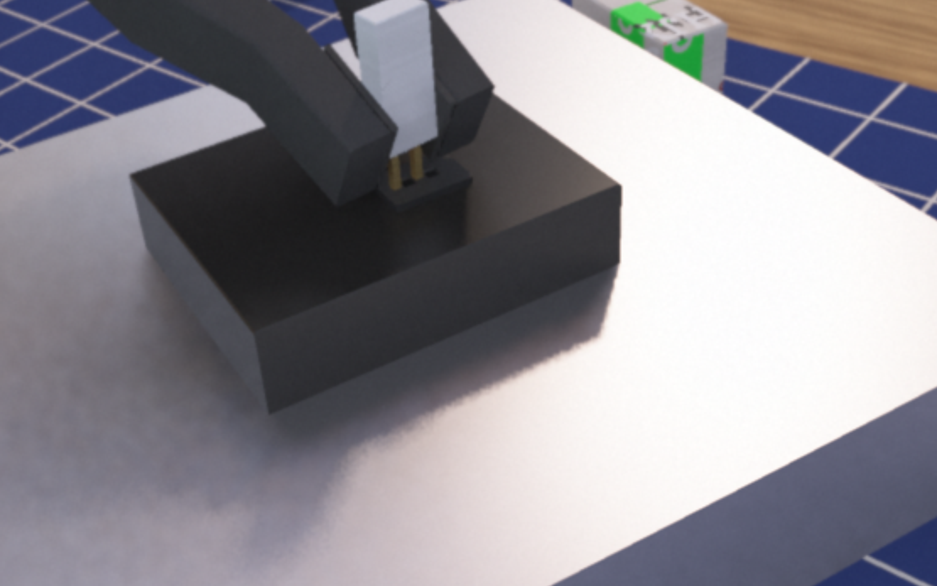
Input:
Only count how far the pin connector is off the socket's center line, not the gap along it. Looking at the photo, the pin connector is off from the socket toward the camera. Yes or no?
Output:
Yes

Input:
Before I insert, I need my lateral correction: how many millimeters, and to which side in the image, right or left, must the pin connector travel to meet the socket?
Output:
2.5 mm, right
